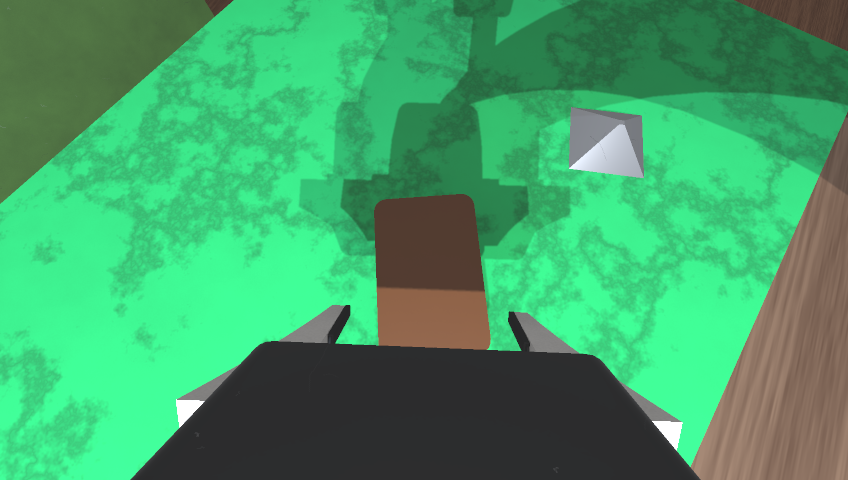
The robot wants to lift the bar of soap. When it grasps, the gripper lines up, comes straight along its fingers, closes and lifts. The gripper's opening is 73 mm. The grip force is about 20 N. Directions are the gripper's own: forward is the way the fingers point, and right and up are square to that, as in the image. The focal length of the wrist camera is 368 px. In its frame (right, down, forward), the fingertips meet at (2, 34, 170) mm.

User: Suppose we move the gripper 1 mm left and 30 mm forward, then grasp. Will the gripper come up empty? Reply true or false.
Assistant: true

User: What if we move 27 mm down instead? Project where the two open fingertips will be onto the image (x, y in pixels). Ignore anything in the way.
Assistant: (351, 362) and (503, 369)

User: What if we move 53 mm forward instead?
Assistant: (370, 275) and (490, 279)

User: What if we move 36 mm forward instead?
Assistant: (364, 284) and (495, 289)

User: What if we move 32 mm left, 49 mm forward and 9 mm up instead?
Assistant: (314, 261) and (438, 265)

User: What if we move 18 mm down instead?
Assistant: (351, 346) and (505, 352)

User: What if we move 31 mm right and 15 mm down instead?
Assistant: (416, 343) and (571, 349)

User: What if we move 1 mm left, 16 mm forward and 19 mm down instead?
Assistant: (356, 331) and (497, 336)

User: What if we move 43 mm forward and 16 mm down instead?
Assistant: (367, 306) and (491, 311)
